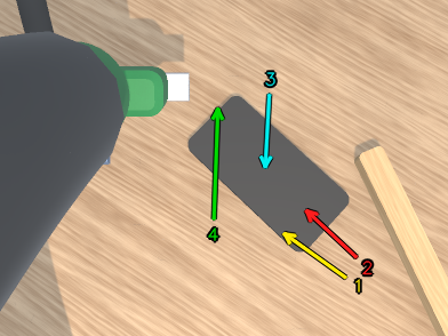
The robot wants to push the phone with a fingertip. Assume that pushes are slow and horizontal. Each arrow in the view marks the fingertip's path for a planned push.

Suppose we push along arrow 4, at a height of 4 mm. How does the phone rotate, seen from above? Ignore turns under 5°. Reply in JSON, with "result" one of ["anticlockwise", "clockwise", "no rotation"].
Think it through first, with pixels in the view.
The push goes from (213, 218) to (217, 109).
In the view, it goes mostly up.
The center of mass is at (267, 172).
The push's line passes left of the center of mass.
Pushing up, left of the center of mass, turns it clockwise.
Answer: {"result": "clockwise"}
